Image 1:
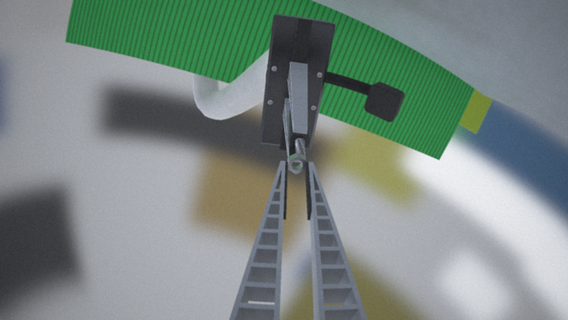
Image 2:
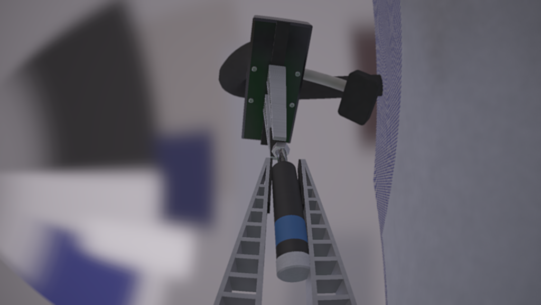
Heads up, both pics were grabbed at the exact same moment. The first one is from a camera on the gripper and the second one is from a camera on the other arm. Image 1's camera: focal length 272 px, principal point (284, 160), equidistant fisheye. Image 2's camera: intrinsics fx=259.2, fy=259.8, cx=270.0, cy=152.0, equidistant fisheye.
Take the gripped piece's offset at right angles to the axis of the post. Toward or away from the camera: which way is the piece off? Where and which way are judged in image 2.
Away from the camera

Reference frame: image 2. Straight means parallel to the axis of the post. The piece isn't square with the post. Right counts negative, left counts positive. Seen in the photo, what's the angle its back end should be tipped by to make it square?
15.4°

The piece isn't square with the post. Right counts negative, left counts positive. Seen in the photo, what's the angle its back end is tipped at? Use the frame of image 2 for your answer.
-15.4°

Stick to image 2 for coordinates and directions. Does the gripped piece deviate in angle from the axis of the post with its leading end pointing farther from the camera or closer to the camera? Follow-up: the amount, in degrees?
5.3 degrees farther
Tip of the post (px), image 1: (300, 158)
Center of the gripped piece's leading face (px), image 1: (295, 161)
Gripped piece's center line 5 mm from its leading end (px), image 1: (297, 165)
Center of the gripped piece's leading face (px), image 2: (280, 153)
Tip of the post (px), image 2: (281, 152)
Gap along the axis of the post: 3 mm
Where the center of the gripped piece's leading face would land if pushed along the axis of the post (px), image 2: (280, 155)
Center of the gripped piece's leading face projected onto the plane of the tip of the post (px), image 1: (295, 158)
